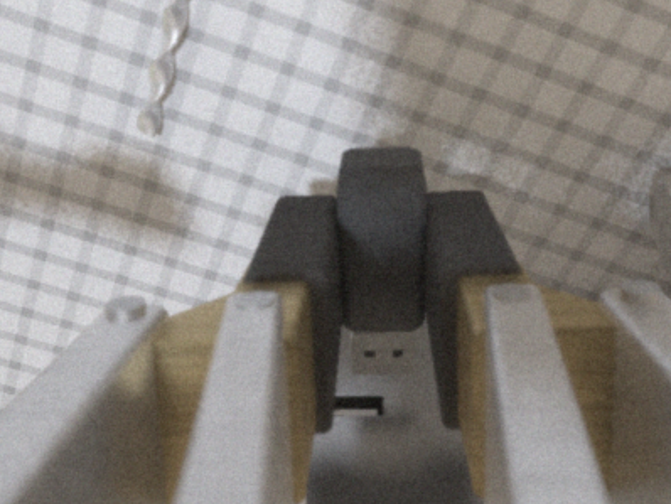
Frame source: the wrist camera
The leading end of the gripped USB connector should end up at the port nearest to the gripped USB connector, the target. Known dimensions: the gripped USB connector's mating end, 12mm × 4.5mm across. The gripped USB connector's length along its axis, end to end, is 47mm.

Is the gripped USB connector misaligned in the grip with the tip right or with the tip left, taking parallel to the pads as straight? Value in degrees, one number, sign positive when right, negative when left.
-1

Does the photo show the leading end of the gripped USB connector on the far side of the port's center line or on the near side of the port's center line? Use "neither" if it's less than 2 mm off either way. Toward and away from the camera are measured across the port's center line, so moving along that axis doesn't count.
Far side

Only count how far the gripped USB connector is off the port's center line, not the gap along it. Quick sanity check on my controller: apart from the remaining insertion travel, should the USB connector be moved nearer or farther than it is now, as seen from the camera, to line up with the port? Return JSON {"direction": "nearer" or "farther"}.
{"direction": "nearer"}

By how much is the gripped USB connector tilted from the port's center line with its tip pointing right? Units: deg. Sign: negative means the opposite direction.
-1

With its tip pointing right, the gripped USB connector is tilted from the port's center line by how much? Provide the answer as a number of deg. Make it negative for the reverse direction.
-1

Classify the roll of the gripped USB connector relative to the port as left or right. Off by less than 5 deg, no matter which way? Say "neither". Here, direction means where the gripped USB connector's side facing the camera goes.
neither

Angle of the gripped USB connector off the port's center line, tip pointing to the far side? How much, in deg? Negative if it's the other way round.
0

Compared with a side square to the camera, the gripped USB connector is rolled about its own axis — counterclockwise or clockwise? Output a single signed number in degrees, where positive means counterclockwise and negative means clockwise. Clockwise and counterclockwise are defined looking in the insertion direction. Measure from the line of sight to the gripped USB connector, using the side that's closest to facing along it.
1

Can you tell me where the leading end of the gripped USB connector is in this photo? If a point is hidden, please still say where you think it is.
x=383, y=366

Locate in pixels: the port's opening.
x=351, y=406

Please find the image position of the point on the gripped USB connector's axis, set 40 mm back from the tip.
x=381, y=192

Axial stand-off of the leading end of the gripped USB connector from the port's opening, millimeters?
7.4 mm

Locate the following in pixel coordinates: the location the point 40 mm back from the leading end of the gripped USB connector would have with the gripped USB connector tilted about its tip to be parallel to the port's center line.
x=378, y=192

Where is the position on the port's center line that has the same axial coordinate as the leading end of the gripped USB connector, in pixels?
x=350, y=378

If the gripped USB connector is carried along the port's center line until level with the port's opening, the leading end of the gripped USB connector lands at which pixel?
x=384, y=394
